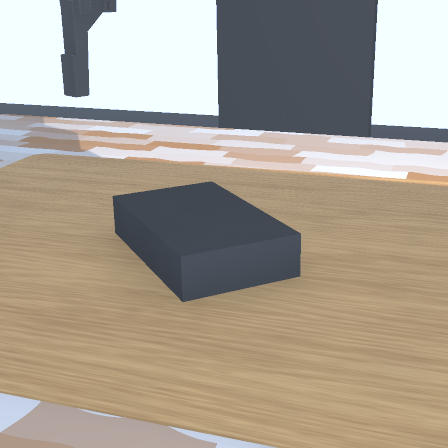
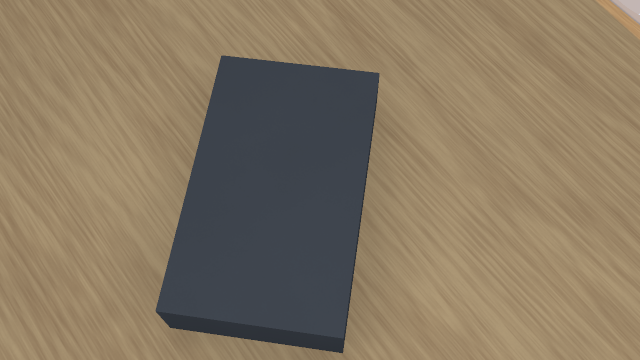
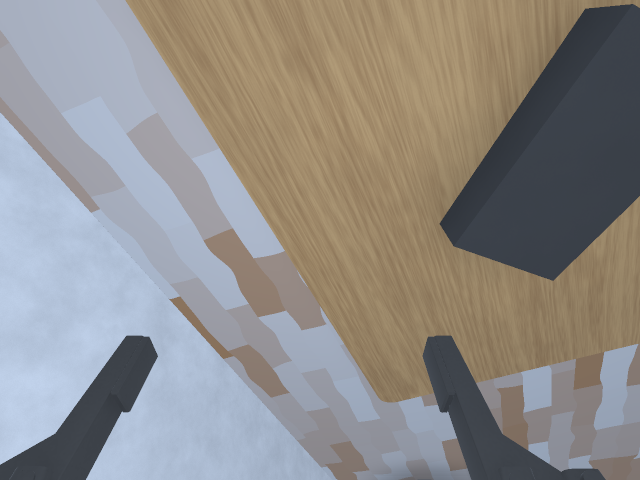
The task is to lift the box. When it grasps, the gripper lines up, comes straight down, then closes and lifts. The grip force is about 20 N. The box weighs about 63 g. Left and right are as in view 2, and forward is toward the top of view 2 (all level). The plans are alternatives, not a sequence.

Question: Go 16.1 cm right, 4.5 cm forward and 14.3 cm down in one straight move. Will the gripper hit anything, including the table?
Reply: Yes.

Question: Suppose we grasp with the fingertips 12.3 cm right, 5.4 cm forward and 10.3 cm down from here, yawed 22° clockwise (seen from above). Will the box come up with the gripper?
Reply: No

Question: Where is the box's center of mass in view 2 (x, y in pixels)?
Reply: (278, 195)
